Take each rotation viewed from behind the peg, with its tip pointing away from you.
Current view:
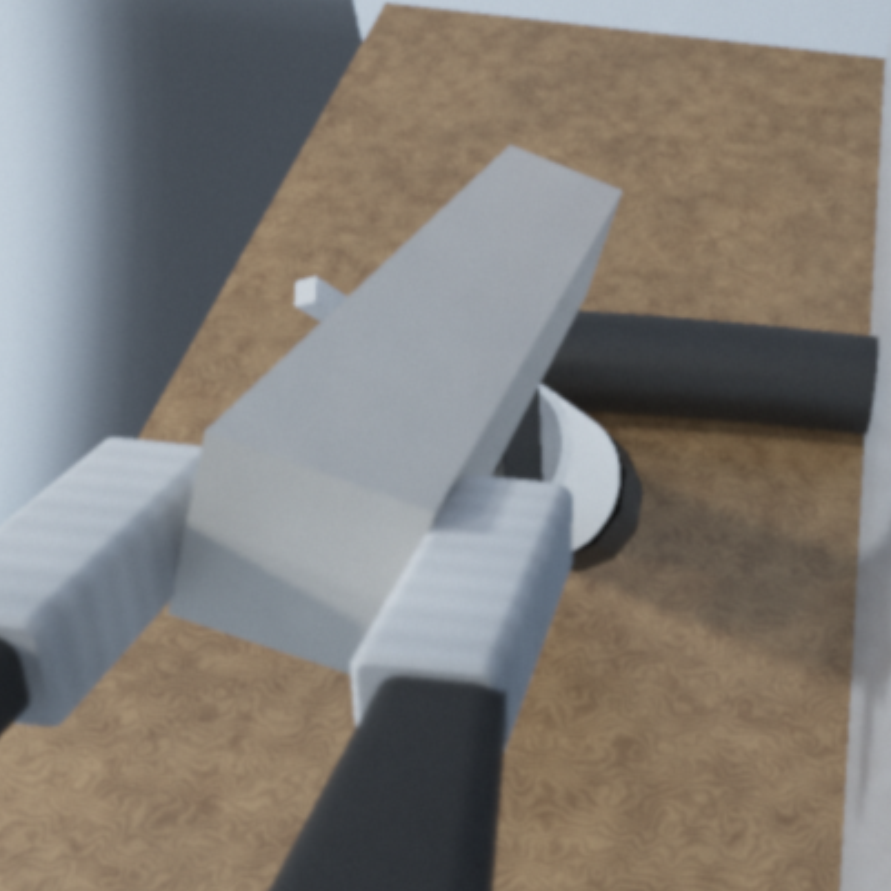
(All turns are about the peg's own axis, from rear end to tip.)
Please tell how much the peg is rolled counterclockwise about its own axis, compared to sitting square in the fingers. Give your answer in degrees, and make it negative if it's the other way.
-17
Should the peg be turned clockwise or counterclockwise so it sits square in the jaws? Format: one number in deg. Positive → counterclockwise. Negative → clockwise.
17
